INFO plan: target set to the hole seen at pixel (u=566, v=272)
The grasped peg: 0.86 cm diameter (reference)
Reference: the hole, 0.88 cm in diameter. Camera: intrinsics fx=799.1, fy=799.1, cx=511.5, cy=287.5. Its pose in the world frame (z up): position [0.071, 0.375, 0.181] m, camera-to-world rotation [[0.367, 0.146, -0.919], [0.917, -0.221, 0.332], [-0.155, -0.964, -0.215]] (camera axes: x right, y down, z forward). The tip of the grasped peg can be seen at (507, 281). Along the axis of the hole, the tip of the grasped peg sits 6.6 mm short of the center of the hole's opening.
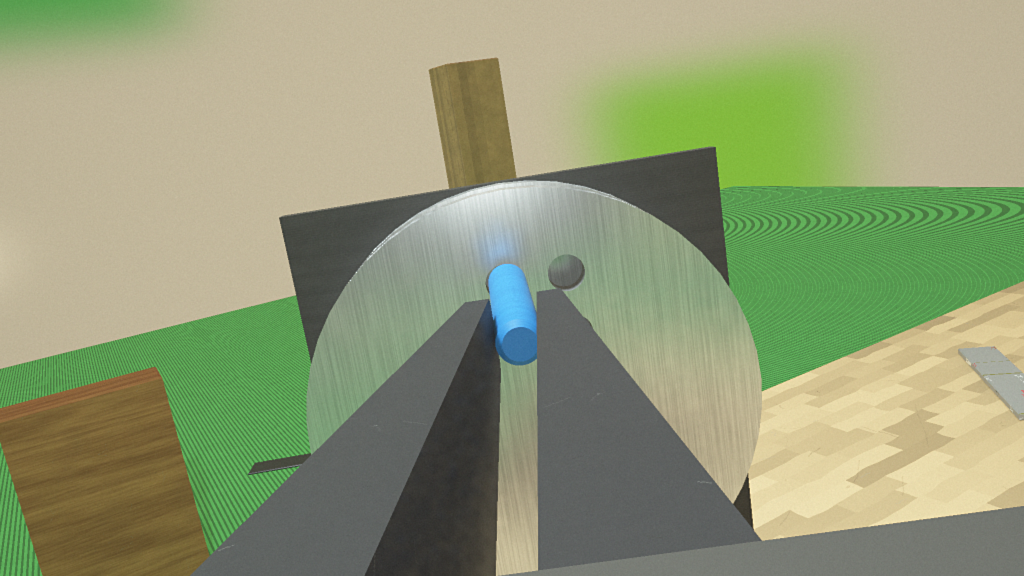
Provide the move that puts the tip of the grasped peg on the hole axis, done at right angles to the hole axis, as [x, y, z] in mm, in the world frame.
[4.6, 13.5, -1.7]
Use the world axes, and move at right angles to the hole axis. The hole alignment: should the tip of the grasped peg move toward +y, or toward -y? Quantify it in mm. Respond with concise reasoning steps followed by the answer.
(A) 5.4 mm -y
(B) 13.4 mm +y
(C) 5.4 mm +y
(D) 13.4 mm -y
Move to the right ≈ 14.3 mm, along [0.32, 0.93, -0.15]
Move toward the bottom of the picture ≈ -0.5 mm, along [-0.05, -0.15, -0.99]
y: 14.3 × 0.93 + -0.5 × -0.15 = 13.4 mm
So: B
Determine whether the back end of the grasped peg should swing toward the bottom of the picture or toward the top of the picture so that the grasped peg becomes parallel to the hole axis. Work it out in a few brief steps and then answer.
Tip at (507, 281)
30 mm back along its center line: (515, 319)
If it were straight, that would be at (514, 312)
The difference has a component of 6.8 px toward the bottom of the picture
At about 5.08 px/mm, that's 6.8 / 5.08 = 1.3 mm
Its back end leans asin(1.3 / 30) = 2° that way, so its tip points toward the top of the picture
So: Up
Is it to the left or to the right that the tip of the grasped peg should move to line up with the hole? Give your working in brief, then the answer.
Tip at (507, 281), hole at (566, 272)
Gap along the axis ≈ 6.6 mm
Pushed straight in, it lands at (505, 275)
Its miss has a component of 60.6 px to the left
Scale that way ≈ 4.23 px/mm
Offset = 60.6 / 4.23 = 14.3 mm
So: Right
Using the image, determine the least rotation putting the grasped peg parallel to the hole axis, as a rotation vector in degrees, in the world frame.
[-1, -2, 0]
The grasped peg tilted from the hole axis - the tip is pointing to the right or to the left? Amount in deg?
0°
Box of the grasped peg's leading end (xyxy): [493, 267, 521, 294]
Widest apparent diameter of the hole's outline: 37 px
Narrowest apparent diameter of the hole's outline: 36 px
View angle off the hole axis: 13°
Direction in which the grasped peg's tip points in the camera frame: [-0.06, -0.25, 0.97]
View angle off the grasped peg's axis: 14°
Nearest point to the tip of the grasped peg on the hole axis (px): (569, 278)
